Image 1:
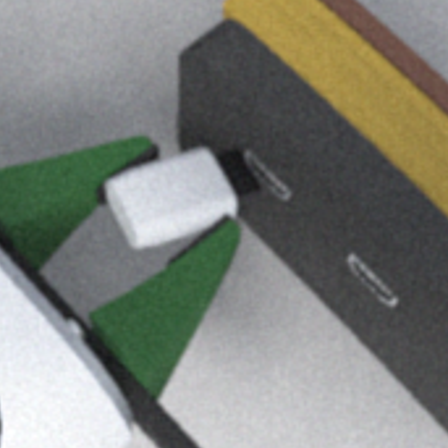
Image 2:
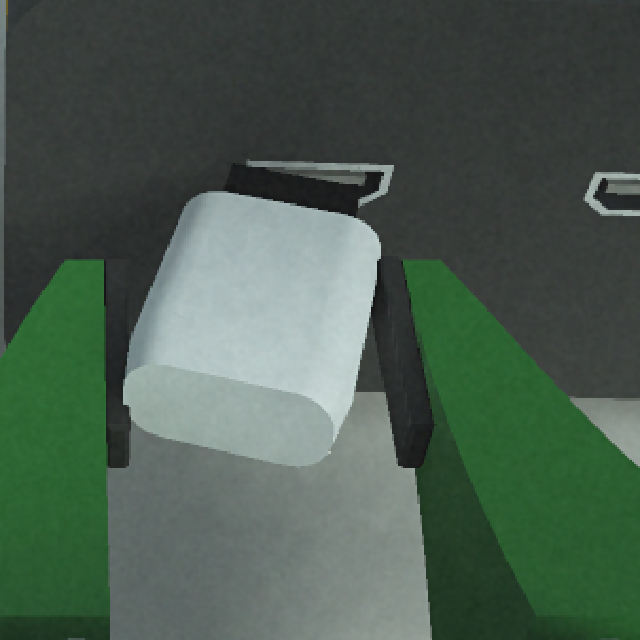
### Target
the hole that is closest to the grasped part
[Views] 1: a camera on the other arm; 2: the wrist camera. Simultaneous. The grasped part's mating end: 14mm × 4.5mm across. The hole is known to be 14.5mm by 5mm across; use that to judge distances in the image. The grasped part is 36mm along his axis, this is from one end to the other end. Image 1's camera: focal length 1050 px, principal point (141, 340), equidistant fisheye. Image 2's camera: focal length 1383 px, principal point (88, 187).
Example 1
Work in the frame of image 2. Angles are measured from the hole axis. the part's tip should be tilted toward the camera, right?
yes
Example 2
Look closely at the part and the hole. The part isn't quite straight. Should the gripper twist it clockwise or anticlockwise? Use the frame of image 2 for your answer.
clockwise
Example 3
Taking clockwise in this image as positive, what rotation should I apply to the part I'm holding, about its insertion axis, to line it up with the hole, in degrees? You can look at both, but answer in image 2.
+3°
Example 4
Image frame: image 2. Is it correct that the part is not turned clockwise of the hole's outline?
Yes
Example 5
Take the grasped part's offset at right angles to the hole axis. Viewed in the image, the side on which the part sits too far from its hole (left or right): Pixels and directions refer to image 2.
Left
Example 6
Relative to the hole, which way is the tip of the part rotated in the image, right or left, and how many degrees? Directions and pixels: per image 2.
Right, 14 degrees
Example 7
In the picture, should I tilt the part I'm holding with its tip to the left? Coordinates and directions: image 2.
Yes
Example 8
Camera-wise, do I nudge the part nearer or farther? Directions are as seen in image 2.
farther
